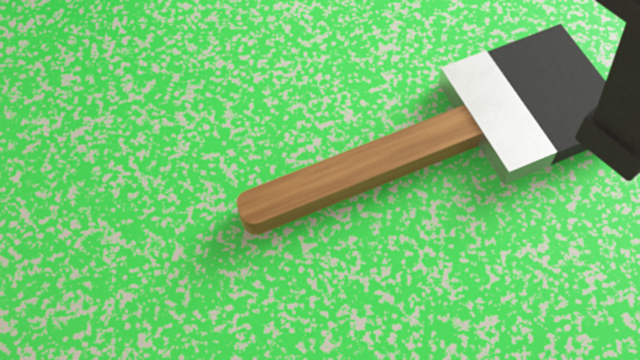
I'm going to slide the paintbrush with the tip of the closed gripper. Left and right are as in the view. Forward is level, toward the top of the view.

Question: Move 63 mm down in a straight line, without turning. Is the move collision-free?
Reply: Yes
